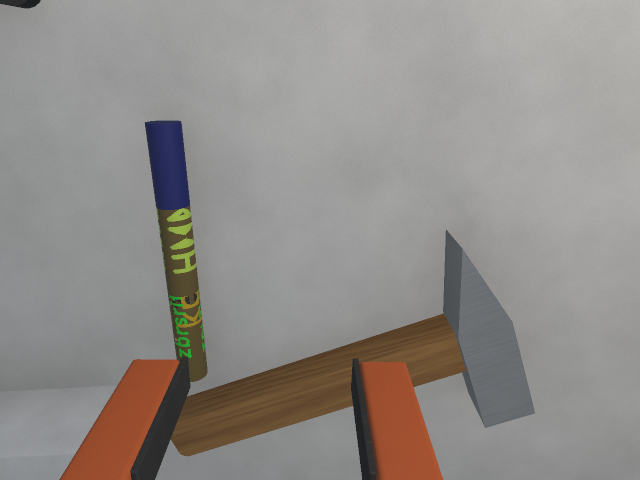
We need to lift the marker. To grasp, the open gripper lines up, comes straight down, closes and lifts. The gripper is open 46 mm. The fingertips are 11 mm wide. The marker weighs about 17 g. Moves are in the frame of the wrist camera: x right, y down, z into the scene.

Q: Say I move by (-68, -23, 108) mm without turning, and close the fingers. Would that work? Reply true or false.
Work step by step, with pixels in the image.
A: Open fingertips: (119, 267) and (207, 269)
Their height above the table: 6 mm
Way in: clear.
The fingers overlap it by 10 mm from their tips.
Width at the pads: 16 mm
Once gripped, the pads press on it head-on.
Weight: about 17 g
Center of mass: (179, 260), 6 mm horizontally from the middle of where it's gripped
The pads can hold that.
Answer: true

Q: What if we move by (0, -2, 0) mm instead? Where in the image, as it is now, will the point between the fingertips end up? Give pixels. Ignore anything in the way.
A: (271, 365)

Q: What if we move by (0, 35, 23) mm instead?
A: (278, 457)
